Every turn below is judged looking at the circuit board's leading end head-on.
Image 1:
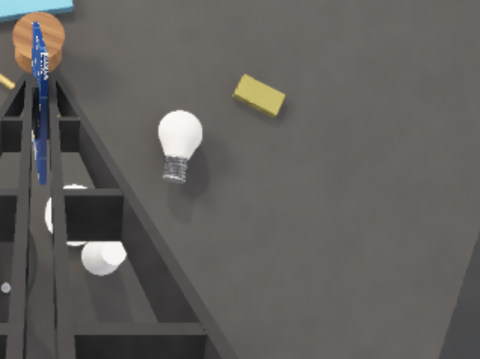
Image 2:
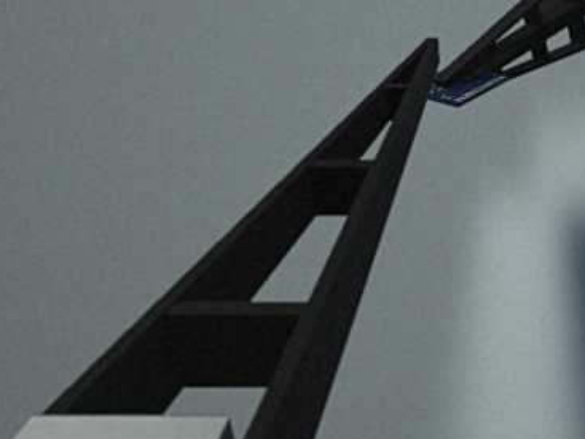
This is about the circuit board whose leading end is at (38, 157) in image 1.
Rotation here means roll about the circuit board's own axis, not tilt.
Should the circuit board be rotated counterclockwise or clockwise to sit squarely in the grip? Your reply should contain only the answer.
counterclockwise
